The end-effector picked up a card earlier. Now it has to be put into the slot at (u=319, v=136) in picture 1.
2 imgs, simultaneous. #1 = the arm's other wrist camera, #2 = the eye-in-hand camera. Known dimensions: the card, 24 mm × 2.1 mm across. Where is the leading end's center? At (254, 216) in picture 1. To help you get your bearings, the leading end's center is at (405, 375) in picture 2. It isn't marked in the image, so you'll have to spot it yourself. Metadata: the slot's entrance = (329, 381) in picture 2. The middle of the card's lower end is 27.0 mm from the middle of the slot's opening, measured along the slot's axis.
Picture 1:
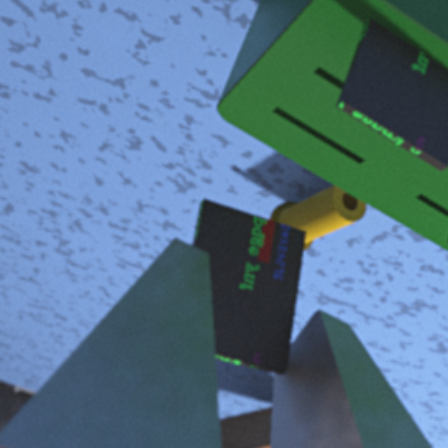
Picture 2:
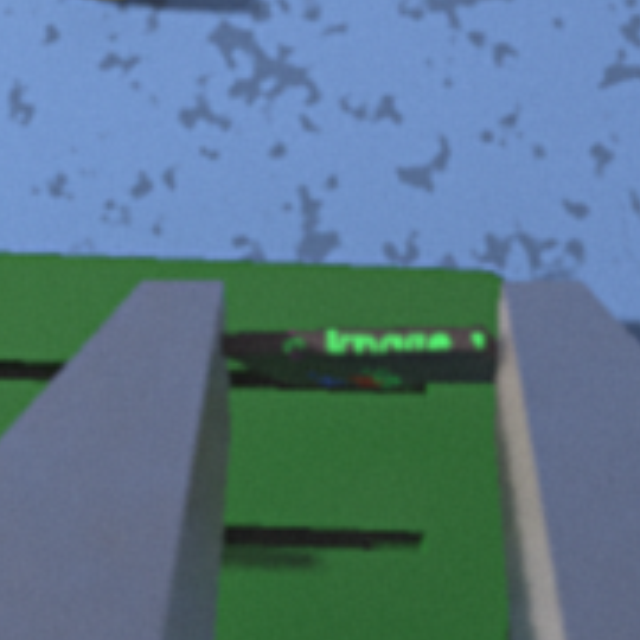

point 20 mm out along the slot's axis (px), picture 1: (293, 209)
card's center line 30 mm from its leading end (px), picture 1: (232, 351)
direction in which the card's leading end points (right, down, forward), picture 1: [0.15, -0.94, 0.30]
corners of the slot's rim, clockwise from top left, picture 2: (228, 367), (431, 374), (430, 395), (227, 388)
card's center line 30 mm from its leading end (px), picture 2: (353, 343)
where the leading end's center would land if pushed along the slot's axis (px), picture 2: (398, 397)
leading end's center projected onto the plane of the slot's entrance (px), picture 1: (292, 114)
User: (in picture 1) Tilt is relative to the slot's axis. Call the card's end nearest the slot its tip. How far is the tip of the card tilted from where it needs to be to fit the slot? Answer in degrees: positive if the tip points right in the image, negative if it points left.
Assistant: -10.2°
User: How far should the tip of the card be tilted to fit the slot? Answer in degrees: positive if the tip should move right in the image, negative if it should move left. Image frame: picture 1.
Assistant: +10.2°
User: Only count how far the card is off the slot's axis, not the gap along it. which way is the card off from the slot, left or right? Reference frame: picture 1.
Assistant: left
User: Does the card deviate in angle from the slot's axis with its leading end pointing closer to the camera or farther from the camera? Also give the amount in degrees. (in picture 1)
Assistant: closer, 3.1 degrees
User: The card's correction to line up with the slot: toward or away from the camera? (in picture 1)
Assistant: Away
